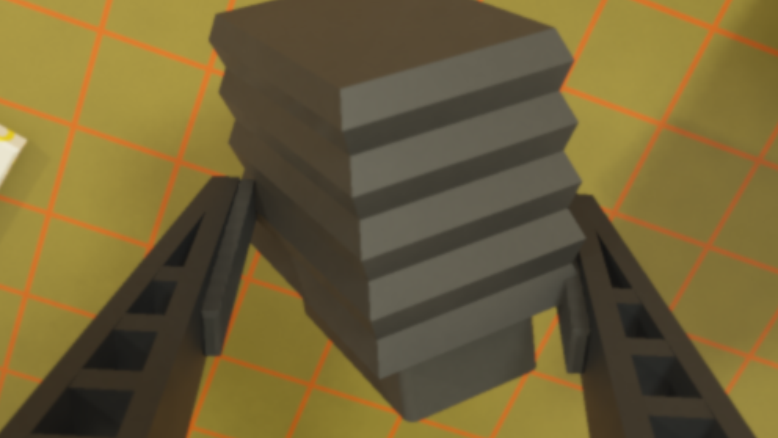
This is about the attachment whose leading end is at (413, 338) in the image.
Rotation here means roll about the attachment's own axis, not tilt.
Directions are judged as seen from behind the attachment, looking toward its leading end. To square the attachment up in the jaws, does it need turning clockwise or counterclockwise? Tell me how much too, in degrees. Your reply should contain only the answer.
29° clockwise

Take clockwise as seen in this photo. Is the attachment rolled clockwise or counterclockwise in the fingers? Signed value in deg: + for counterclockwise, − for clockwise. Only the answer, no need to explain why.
+29

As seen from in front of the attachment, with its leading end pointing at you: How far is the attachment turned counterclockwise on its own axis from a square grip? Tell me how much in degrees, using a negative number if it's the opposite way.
-29

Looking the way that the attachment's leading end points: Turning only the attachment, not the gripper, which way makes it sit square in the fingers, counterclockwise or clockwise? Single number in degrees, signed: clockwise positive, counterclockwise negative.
+29
